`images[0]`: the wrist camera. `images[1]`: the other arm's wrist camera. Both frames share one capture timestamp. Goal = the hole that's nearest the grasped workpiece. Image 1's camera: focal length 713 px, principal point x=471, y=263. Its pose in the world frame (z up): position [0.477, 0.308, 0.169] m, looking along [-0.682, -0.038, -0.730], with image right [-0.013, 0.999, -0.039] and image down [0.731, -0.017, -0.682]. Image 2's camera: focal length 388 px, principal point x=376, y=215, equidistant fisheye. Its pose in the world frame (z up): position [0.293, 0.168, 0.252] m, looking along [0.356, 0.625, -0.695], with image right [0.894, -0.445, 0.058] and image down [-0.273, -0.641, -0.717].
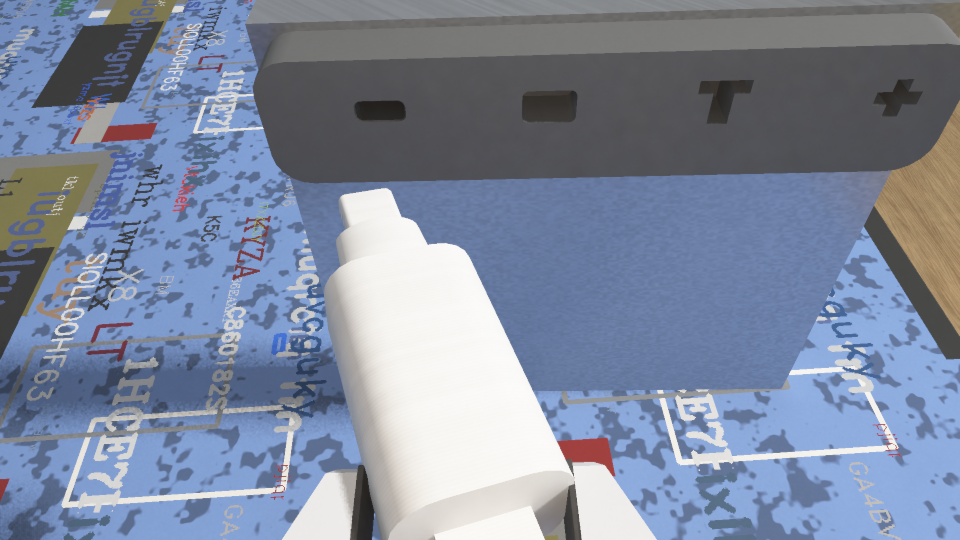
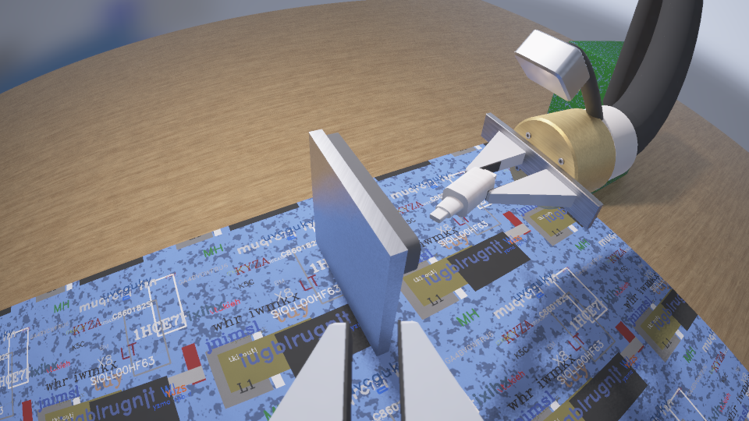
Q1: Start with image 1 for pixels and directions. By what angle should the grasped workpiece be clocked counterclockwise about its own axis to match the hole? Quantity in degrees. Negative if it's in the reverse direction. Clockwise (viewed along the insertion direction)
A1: 6
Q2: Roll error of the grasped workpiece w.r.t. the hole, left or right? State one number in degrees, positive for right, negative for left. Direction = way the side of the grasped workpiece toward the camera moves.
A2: 6
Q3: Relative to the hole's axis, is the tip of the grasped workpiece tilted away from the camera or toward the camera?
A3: away
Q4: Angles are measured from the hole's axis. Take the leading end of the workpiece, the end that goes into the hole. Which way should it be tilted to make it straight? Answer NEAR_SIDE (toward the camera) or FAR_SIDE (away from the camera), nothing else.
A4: NEAR_SIDE
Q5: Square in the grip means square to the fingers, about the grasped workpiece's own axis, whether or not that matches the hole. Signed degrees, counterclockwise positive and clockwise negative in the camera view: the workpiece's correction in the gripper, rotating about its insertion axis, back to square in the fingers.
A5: 6°
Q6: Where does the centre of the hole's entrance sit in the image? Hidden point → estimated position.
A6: x=380, y=111
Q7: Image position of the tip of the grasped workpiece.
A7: x=364, y=200
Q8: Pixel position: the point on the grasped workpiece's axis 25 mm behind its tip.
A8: x=410, y=326
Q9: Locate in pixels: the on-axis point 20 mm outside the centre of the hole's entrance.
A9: x=366, y=190
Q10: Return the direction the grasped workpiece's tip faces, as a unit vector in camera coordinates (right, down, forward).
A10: [-0.32, -0.68, 0.66]
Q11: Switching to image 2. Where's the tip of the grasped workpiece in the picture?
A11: x=434, y=218
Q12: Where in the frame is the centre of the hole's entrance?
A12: x=401, y=230
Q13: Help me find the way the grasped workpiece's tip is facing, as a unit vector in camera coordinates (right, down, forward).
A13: [-0.69, 0.48, -0.54]
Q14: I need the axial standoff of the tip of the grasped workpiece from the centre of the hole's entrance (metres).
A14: 0.022 m
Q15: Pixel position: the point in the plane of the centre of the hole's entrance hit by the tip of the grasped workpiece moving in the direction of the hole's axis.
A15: x=400, y=230
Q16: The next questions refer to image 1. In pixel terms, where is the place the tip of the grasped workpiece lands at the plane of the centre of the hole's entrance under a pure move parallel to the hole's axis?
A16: x=380, y=111
